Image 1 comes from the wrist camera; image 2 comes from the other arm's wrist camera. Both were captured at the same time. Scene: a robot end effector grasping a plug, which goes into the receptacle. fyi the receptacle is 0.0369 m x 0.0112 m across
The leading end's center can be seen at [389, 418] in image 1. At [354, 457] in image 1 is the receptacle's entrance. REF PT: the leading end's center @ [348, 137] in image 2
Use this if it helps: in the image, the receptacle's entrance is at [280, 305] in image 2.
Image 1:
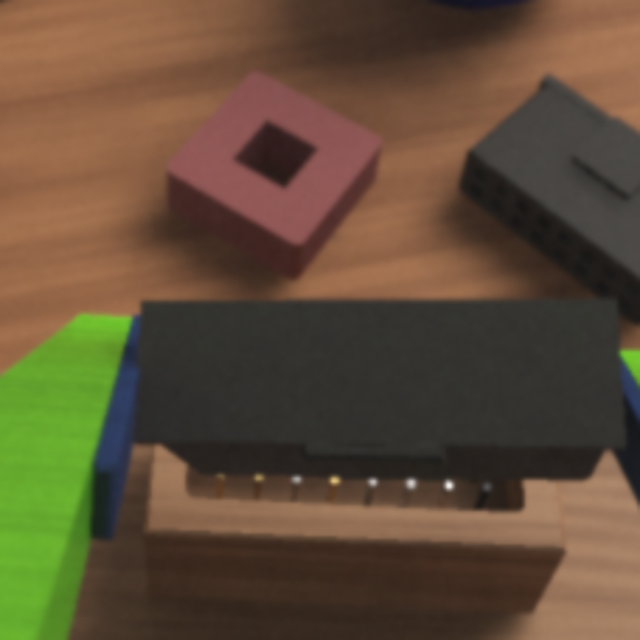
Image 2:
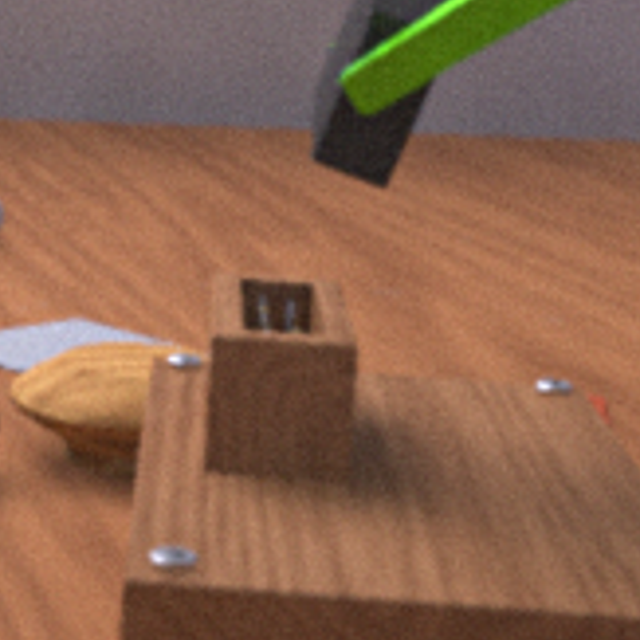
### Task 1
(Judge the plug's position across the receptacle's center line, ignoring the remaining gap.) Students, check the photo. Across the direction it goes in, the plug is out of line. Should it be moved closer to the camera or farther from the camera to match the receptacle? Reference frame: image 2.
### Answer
Closer
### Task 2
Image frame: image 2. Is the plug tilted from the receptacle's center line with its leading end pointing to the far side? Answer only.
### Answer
yes
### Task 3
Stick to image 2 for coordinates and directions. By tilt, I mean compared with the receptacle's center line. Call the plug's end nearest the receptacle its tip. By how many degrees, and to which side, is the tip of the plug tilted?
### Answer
18° to the left
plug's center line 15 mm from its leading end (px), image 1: [378, 388]
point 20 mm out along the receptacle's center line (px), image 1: [374, 368]
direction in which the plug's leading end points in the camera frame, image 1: [0.15, 0.37, 0.92]
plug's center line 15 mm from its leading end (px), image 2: [389, 40]
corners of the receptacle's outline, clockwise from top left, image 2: [239, 278], [313, 283], [327, 336], [242, 330]
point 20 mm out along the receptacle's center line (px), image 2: [291, 165]
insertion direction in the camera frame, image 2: [-0.06, 0.98, 0.17]
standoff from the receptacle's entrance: 24 mm
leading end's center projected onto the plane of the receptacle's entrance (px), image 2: [334, 308]
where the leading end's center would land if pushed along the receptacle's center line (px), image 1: [363, 524]
